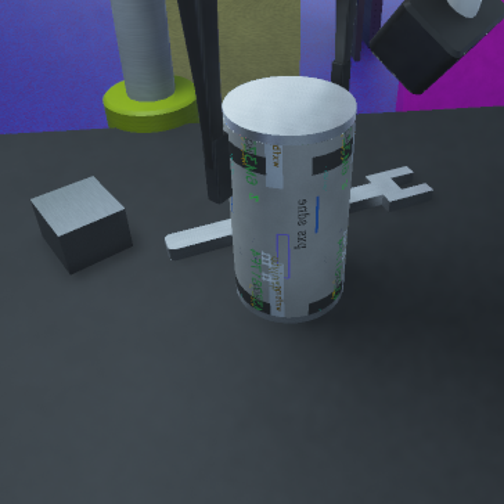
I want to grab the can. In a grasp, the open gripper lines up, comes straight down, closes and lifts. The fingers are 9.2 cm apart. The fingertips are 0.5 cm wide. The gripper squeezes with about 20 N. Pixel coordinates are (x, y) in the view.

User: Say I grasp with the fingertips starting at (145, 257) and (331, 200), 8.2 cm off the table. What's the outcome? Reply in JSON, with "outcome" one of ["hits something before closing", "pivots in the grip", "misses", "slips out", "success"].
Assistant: {"outcome": "hits something before closing"}
